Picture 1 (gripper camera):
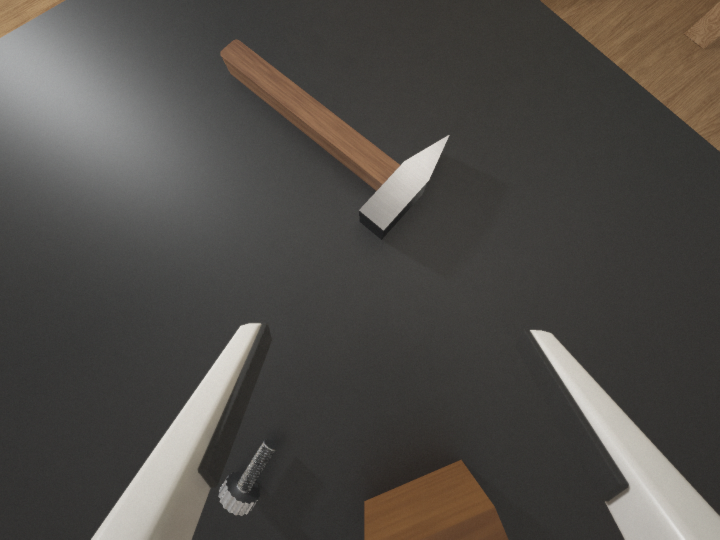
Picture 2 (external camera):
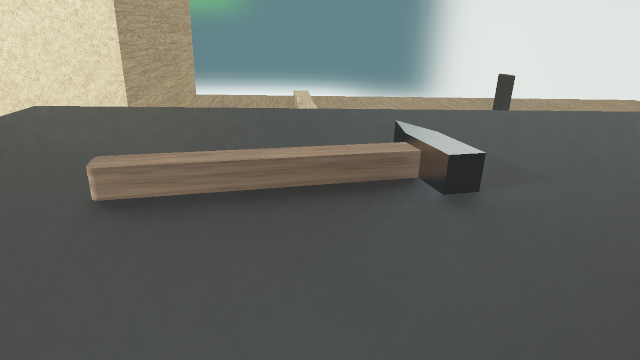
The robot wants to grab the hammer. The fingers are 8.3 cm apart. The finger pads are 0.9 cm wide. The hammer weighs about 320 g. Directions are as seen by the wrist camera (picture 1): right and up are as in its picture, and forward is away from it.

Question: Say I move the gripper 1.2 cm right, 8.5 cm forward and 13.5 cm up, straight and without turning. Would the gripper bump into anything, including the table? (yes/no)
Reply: no

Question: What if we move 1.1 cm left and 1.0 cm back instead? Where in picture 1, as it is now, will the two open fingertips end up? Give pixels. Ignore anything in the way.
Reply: (224, 338) and (502, 345)

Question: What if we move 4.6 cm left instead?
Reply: (135, 330) and (381, 337)

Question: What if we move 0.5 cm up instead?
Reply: (270, 315) and (518, 321)
